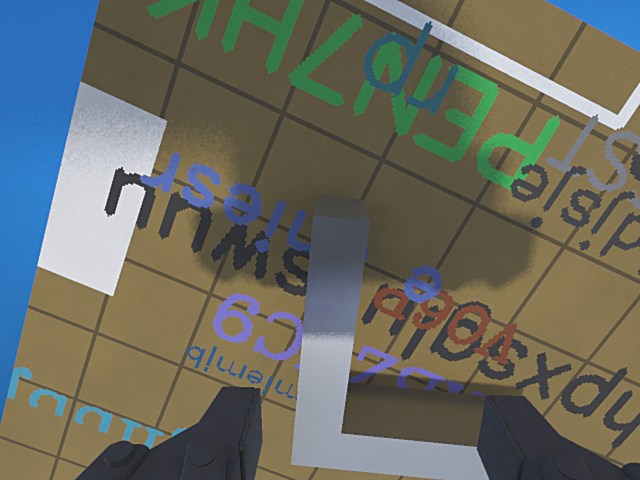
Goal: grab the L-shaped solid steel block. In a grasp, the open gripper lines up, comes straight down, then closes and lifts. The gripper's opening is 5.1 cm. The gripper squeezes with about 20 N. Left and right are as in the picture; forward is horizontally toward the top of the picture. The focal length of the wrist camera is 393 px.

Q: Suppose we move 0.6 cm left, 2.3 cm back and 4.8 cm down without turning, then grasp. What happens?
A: It's held firmly, and lifts cleanly.

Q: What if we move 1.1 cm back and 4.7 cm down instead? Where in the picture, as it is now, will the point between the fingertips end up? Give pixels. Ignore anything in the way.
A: [358, 345]
